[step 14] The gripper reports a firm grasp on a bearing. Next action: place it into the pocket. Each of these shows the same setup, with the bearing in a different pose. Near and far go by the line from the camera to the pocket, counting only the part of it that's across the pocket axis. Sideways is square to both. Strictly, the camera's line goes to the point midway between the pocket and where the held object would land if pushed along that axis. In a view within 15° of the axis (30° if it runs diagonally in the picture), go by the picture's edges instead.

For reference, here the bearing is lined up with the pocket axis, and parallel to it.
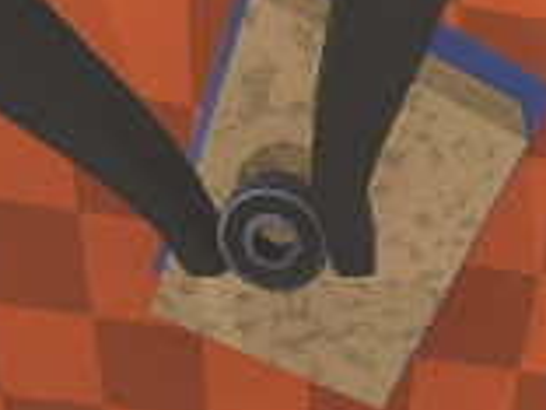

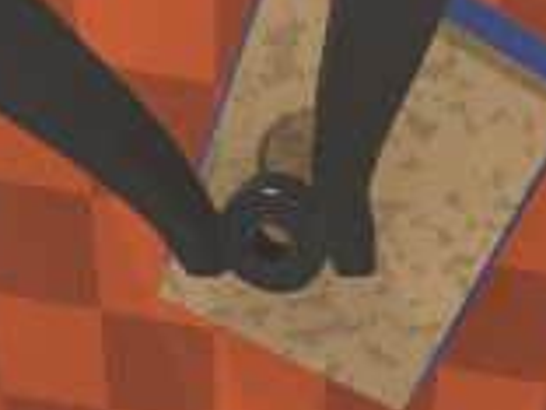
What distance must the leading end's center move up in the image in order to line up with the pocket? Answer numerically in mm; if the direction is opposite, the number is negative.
8
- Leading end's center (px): [281, 224]

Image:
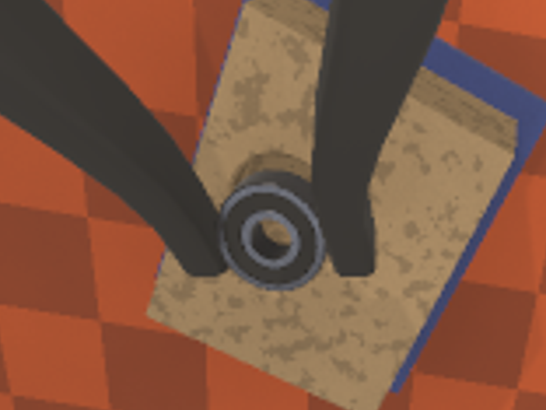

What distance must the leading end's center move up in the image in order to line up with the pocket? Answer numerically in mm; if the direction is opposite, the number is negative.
-1
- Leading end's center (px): [281, 224]

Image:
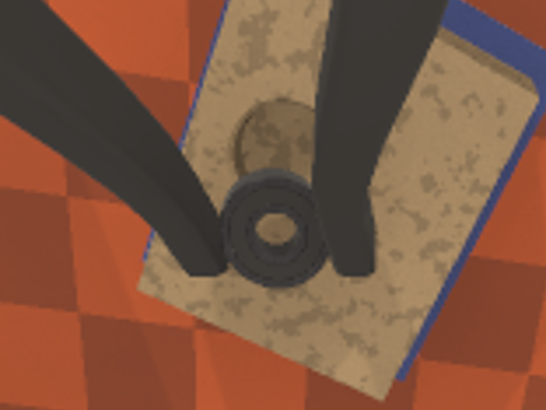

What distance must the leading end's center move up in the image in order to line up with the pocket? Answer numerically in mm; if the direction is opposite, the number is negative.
9
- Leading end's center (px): [275, 223]
